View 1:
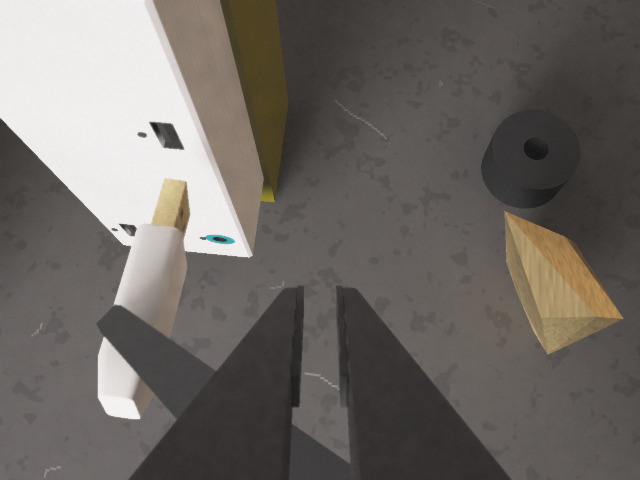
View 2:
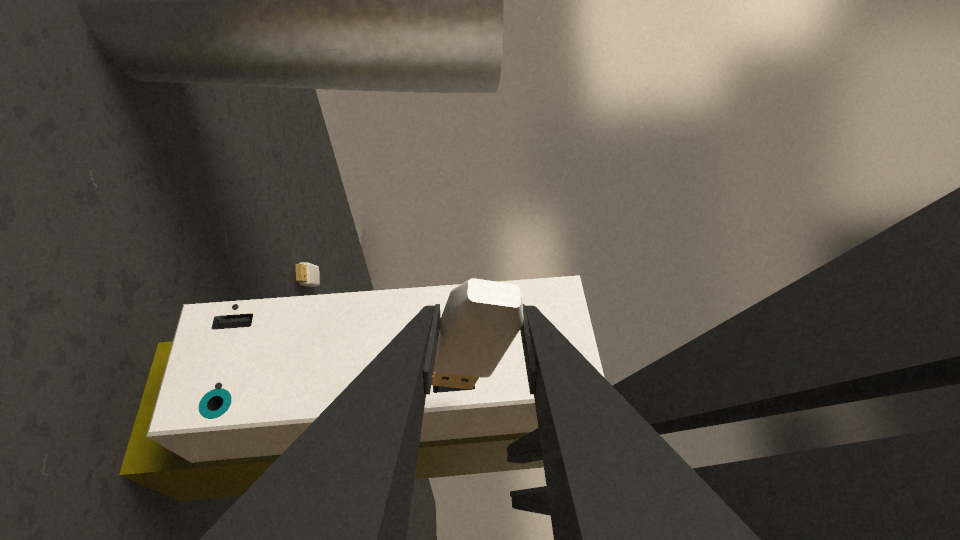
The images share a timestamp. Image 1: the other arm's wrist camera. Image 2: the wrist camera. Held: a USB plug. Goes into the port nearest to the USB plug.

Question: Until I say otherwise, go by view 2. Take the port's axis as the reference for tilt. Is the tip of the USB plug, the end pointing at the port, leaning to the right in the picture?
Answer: No

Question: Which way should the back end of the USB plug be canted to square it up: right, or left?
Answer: It should be canted left.

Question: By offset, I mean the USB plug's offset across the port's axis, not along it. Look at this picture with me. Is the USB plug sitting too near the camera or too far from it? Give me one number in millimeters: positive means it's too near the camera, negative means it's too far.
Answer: +4 mm

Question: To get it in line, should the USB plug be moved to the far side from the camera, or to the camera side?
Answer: To the far side from the camera, 4 mm.

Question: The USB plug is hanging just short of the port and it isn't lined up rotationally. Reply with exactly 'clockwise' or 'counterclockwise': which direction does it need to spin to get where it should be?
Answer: counterclockwise

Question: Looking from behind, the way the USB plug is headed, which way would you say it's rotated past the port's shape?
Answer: Clockwise.

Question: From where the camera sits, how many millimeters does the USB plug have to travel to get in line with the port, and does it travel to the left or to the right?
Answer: 1 mm, to the right

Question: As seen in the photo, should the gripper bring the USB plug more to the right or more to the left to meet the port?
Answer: It should bring it more to the right.

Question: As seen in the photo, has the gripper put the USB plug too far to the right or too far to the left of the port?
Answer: It has put it too far to the left.
